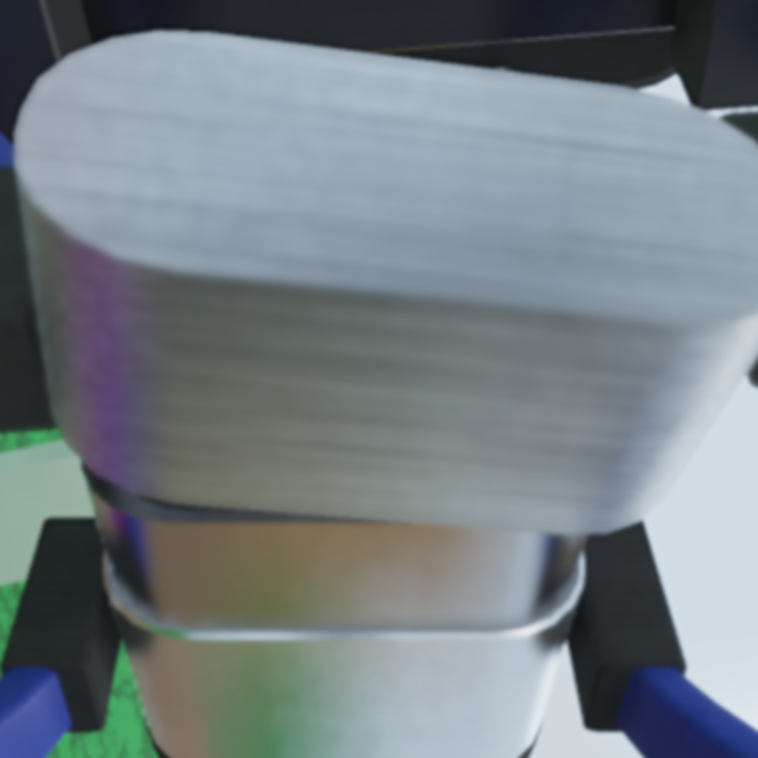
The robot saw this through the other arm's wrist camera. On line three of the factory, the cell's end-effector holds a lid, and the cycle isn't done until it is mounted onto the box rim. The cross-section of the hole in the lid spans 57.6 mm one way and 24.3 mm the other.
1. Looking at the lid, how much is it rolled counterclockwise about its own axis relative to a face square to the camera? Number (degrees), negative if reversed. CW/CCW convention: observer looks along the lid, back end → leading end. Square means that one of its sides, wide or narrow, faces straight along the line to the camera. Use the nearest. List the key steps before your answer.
Across its leading end, its midline runs from (55, 373) to (673, 431)
Square to the camera, that would run from (68, 332) to (678, 473)
So it's rolled about 10° counterclockwise
Answer: +10
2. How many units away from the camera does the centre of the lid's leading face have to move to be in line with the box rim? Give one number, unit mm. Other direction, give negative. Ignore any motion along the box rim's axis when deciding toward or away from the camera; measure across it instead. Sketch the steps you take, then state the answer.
Leading end at (374, 403), box rim at (343, 439)
Gap along the axis ≈ 9.4 mm
Pushed straight on, it lands at (372, 467)
Its miss has a component of 27.7 px toward the camera
Scale that way ≈ 6.78 px/mm
Offset = 27.7 / 6.78 = 4.1 mm
Answer: +4.1
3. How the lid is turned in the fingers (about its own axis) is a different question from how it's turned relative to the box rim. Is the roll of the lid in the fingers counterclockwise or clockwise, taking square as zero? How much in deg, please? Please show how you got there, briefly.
Across its leading end, its midline runs from (55, 373) to (673, 431)
Square in the fingers, that would run from (54, 375) to (673, 428)
So it's rolled about 1° clockwise
Answer: 1 deg clockwise
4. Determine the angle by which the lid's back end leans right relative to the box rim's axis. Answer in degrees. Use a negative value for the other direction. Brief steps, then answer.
Leading end at (374, 403)
20 mm back along its center line: (411, 241)
If it were straight, that would be at (379, 228)
The difference has a component of 31.6 px right
At about 11.94 px/mm, that's 31.6 / 11.94 = 2.6 mm
Its back end leans asin(2.6 / 20) = 7° that way, so its leading end points left
Answer: +7
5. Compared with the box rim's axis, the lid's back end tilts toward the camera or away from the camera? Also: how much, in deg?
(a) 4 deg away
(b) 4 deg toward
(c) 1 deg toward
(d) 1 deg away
b
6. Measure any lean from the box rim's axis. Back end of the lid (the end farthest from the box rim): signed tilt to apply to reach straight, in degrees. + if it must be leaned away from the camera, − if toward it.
4°
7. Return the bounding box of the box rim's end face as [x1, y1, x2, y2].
[81, 366, 606, 522]
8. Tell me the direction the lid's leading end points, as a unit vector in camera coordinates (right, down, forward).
[-0.13, 0.53, 0.84]
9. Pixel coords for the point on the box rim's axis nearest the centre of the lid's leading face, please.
(343, 374)
